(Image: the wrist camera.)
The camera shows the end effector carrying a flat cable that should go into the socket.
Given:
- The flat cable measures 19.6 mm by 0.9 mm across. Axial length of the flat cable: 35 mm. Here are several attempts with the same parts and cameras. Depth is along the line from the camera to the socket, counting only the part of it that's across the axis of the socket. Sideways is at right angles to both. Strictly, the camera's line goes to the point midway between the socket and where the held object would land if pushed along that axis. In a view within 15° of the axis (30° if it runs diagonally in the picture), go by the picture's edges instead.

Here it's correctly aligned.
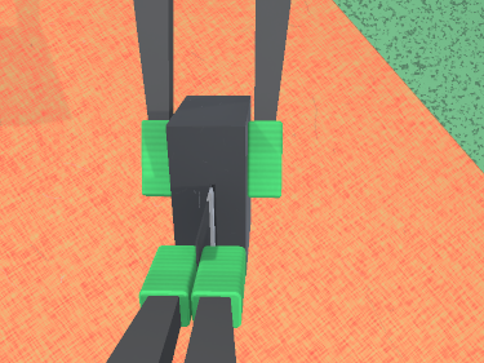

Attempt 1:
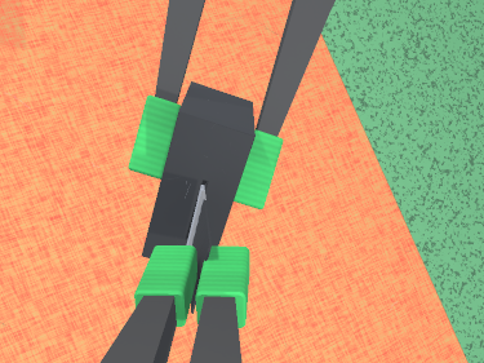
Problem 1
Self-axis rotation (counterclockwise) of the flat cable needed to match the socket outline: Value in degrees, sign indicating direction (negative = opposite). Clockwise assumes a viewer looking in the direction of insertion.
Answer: -2.7
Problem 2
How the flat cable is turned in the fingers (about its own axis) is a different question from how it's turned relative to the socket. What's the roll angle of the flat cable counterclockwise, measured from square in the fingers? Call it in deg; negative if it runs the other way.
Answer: -15.9
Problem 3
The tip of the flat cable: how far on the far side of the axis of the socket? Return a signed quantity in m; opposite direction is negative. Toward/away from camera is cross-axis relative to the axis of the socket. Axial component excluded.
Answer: 0.0000
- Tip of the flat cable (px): (195, 215)
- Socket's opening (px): (195, 211)
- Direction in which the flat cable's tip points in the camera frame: [-0.13, -0.53, 0.84]

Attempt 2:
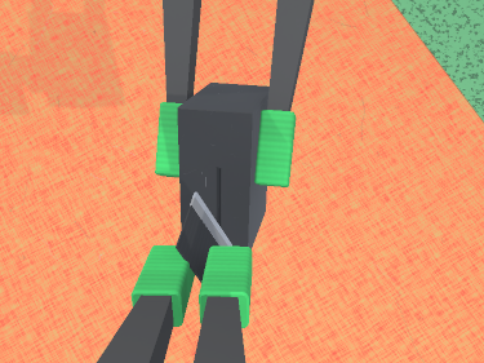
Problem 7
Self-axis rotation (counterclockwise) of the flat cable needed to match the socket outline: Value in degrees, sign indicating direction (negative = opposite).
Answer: -32.7
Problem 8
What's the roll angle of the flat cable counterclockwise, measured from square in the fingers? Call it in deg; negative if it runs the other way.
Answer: 30.7
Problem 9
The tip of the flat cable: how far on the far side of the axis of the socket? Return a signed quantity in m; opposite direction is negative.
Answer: 0.0018
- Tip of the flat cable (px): (213, 219)
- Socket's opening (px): (218, 200)
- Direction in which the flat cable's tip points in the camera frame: [0.03, -0.49, 0.87]

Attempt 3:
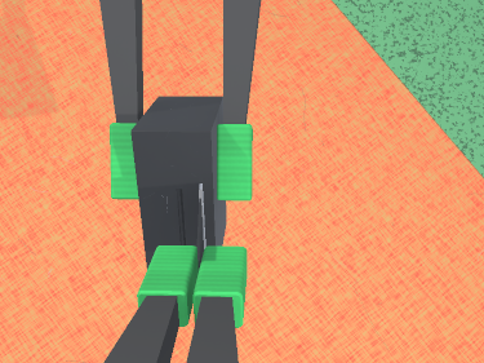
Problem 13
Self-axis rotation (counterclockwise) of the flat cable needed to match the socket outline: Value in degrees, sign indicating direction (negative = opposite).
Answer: 0.0
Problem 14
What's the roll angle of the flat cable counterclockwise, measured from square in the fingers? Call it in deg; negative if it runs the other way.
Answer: -0.1
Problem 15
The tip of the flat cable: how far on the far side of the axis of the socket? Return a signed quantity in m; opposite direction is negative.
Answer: -0.0043
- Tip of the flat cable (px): (202, 215)
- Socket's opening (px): (182, 221)
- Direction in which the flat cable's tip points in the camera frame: [-0.06, -0.54, 0.84]
